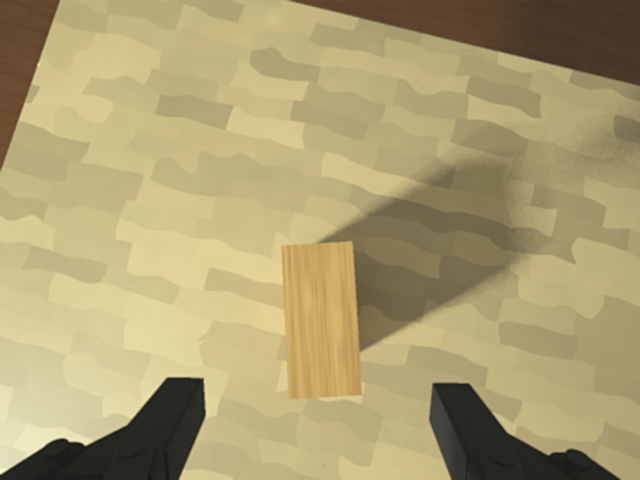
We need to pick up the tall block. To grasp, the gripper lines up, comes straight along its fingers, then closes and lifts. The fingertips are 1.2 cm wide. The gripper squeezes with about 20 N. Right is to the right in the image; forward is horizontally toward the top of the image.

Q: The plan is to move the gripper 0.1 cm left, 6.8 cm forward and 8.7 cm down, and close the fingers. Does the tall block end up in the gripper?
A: No
